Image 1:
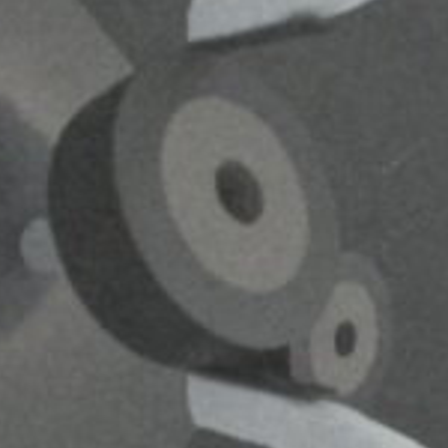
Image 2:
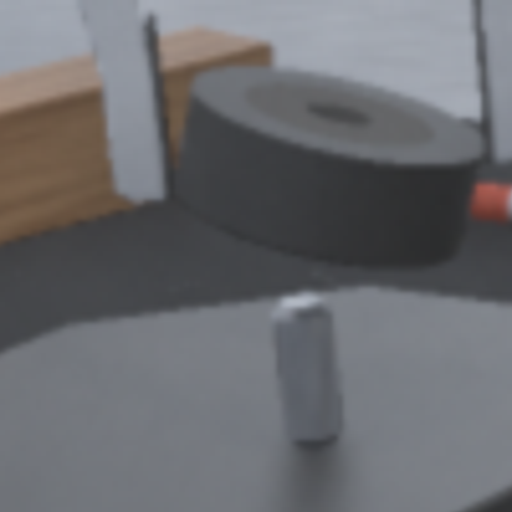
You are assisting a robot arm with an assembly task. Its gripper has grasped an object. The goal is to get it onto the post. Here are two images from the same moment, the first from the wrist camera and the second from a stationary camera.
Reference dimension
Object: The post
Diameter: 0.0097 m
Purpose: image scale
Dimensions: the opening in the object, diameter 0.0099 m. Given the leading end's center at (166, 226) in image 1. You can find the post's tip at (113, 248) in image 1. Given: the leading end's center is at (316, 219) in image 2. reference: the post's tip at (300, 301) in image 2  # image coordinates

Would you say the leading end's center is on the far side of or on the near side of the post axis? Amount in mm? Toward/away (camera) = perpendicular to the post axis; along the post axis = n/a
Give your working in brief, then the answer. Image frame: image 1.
Image 1: leading end at (166, 226), post at (113, 248)
Image 2: leading end at (316, 219), post at (300, 301)
Let g be the gap along the axis, d the offset away from image 1's camera, and s the offset downward in image 1
s ≈ -3.8 mm
In image 1 it looks 8.2 mm out along the axis: 0.63 g + 0.78 d + 0.02 s = 8.2
In image 2 it looks 11.9 mm out along the axis: 0.96 g - 0.27 d + 0.03 s = 11.9
Solving: g = 12.6 mm, d = 0.4 mm
Answer: 0.4 mm to the far side

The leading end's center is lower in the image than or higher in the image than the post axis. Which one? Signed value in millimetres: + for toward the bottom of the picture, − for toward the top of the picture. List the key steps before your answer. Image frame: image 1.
Leading end at (166, 226), post at (113, 248)
Gap along the axis ≈ 12.6 mm
Pushed straight on, it lands at (115, 225)
Its miss has a component of 22.8 px toward the top of the picture
Scale that way ≈ 5.98 px/mm
Offset = 22.8 / 5.98 = 3.8 mm
Answer: -3.8
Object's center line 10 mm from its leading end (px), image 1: (209, 206)
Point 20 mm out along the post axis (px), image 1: (196, 252)
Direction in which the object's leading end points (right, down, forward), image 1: [-0.71, 0.31, 0.64]
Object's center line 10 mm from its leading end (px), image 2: (330, 155)
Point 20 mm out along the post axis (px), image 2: (287, 172)
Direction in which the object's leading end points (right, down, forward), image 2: [-0.19, 0.85, 0.49]
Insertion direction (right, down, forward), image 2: [0.12, 0.87, 0.47]
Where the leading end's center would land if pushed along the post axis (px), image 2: (325, 299)

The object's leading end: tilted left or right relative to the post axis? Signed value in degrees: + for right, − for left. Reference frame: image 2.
-18

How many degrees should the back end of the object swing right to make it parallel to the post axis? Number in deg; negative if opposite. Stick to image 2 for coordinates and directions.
-18
